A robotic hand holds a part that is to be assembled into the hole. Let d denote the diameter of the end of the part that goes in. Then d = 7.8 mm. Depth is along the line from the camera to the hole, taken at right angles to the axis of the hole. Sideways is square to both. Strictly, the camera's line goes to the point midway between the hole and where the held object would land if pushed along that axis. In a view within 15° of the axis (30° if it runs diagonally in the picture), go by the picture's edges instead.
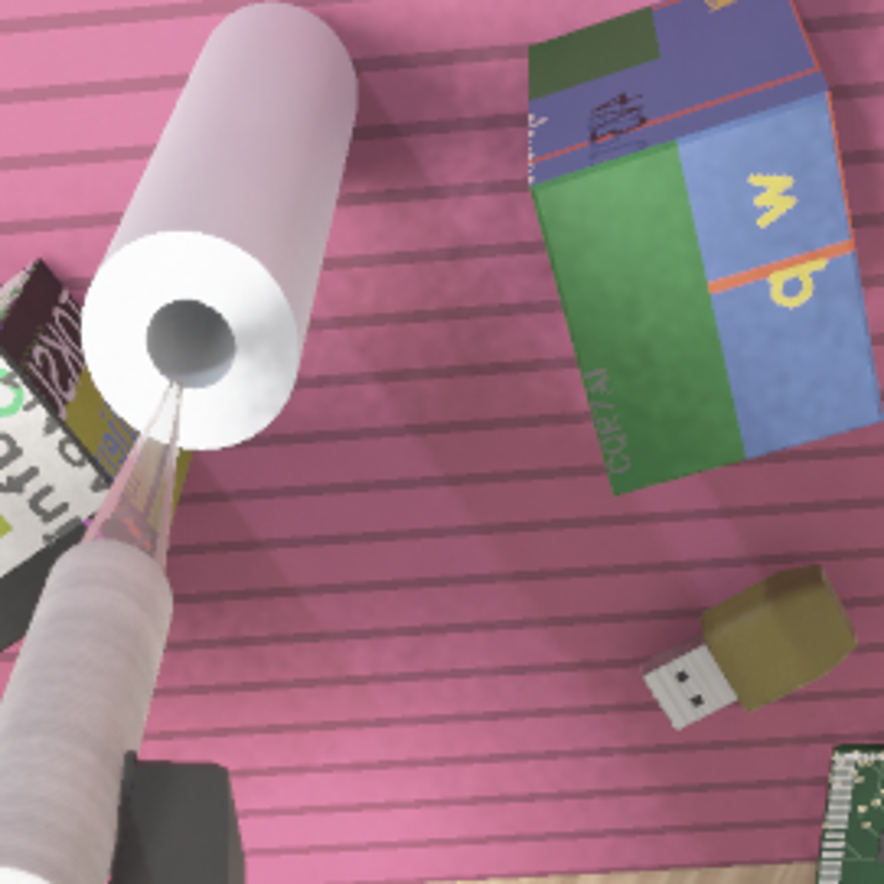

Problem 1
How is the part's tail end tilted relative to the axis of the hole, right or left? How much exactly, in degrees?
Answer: right, 1°
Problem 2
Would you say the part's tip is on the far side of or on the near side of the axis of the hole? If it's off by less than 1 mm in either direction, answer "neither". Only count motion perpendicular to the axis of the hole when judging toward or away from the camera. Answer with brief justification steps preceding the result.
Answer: Tip at (175, 386), hole at (190, 344)
Gap along the axis ≈ 10.7 mm
Pushed straight in, it lands at (190, 344)
Its miss has a component of 0.1 px to the far side
Scale that way ≈ 9.52 px/mm
Offset = 0.1 / 9.52 = 0.0 mm
Final answer: neither
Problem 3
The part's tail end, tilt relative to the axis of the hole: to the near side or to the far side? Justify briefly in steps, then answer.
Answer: If it were straight, the part would be seen about 24° from end-on
It's seen about 19° from end-on
Its tail end leans 24 - 19 = 5° to the near side, so its tip points to the far side
Final answer: near side
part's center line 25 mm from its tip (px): (146, 482)
